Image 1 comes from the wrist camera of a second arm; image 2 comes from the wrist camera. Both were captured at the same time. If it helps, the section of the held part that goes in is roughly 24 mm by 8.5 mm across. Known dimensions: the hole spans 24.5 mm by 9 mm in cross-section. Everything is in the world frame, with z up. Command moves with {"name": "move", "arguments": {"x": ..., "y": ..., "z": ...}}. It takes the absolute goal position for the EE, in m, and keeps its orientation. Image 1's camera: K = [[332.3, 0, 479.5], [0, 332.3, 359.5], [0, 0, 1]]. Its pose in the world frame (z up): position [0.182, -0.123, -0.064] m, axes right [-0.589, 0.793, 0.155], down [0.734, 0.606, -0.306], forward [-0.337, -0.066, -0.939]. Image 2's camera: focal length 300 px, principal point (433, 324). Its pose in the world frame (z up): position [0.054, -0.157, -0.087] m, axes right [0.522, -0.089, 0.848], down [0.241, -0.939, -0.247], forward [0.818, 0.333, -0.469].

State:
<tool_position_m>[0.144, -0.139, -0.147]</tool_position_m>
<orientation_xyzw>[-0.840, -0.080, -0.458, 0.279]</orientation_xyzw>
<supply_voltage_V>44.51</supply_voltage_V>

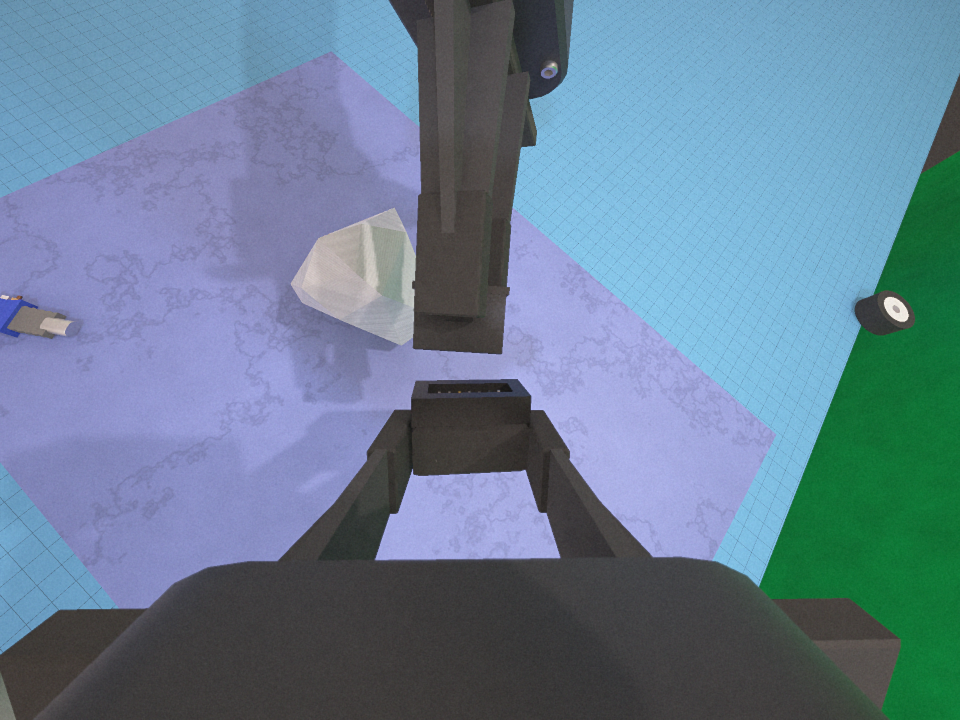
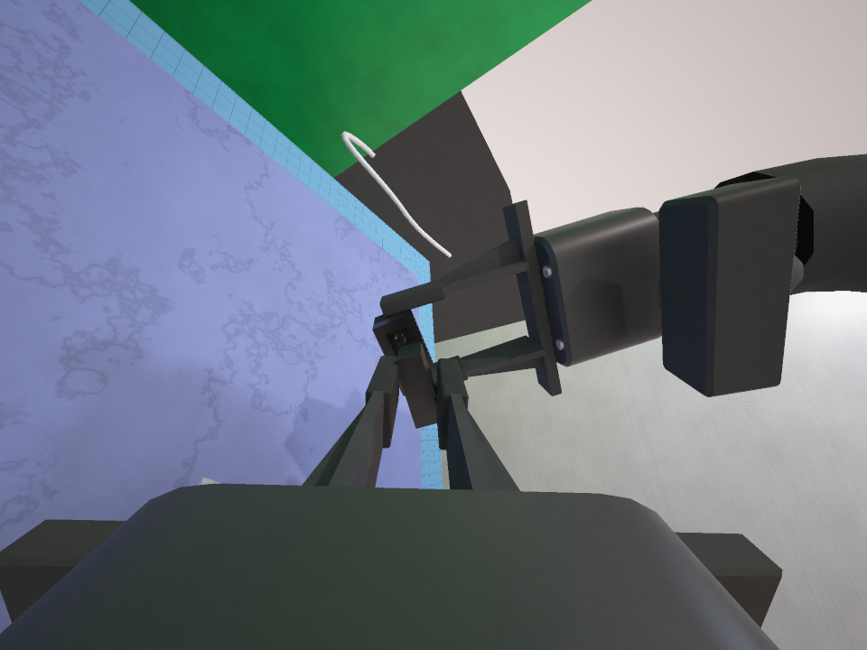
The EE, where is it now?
[0.144, -0.139, -0.147]
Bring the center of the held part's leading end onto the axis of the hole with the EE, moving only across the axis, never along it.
{"name": "move", "arguments": {"x": 0.141, "y": -0.137, "z": -0.149}}
